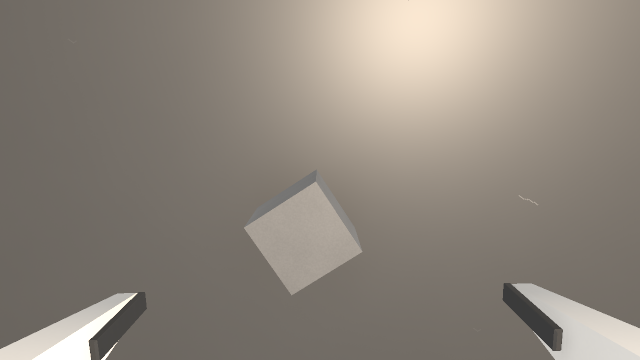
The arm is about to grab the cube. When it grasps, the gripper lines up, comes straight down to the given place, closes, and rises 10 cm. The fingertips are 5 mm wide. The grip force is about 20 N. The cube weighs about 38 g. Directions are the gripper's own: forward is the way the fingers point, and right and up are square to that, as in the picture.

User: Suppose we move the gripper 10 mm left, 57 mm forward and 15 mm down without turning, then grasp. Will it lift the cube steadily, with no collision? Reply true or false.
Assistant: false

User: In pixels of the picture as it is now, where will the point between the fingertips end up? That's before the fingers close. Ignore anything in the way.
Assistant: [301, 269]

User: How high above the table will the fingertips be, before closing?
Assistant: 23 mm

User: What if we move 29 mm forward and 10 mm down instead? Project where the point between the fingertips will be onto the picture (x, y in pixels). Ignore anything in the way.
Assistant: [323, 285]

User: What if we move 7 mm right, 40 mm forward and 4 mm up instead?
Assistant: [341, 237]

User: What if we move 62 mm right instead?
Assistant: [535, 290]
